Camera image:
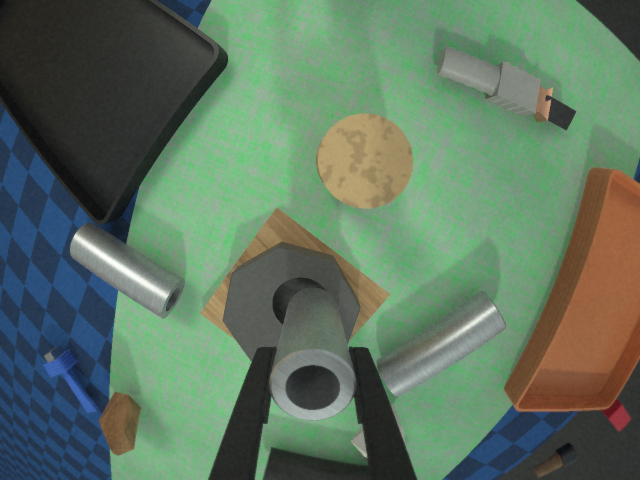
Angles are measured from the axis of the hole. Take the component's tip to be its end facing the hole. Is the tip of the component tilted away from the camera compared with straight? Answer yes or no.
yes
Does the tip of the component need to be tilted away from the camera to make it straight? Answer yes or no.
no
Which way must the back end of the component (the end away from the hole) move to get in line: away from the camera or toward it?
Away from the camera
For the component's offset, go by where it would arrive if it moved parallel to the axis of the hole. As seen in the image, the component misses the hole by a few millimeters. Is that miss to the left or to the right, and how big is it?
To the right, 6.2 mm
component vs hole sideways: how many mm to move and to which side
6.2 mm, left
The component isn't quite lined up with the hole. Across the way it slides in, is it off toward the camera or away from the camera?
away
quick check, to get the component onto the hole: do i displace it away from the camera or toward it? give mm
toward the camera, 2.3 mm
